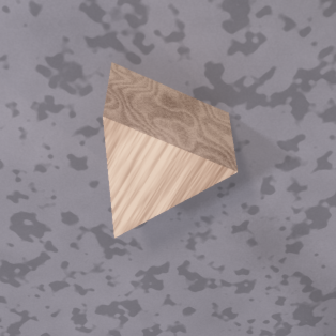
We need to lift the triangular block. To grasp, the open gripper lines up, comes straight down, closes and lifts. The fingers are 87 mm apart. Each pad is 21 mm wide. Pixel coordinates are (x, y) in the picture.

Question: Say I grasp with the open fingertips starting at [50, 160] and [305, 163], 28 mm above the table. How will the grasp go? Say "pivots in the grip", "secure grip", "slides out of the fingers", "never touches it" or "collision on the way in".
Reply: secure grip
